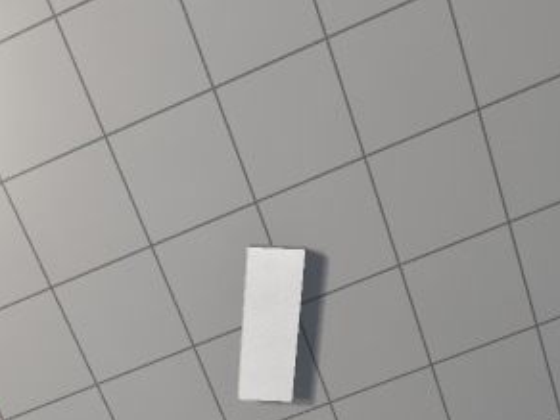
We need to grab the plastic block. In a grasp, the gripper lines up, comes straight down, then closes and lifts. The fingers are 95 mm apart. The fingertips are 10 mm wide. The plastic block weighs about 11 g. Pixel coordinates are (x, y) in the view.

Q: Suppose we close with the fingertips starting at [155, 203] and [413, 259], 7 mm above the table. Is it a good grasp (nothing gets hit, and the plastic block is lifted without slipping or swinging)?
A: No
